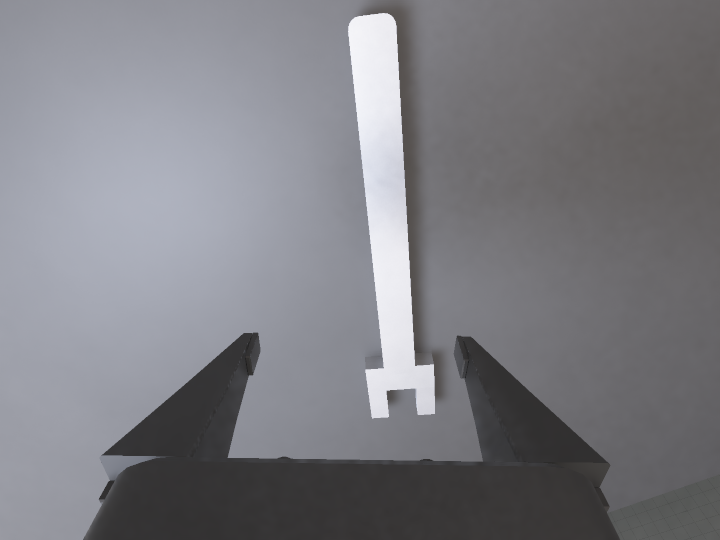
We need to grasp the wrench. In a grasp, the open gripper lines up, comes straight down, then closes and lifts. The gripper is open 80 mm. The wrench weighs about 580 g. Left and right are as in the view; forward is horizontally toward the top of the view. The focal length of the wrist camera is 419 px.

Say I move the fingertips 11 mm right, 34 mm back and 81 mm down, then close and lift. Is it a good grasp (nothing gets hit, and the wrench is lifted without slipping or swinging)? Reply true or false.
true

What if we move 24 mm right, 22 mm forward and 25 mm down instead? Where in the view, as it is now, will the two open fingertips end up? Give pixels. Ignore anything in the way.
(320, 265) and (504, 268)

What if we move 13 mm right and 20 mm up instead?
(282, 376) and (499, 380)

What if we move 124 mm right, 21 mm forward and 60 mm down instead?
(524, 233) and (681, 236)

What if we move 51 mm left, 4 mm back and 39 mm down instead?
(175, 294) and (336, 297)

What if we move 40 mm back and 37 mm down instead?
(283, 354) and (433, 356)

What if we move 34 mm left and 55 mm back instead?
(202, 430) and (370, 433)

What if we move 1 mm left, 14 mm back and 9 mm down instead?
(264, 352) and (444, 355)

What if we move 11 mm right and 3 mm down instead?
(288, 337) and (481, 340)
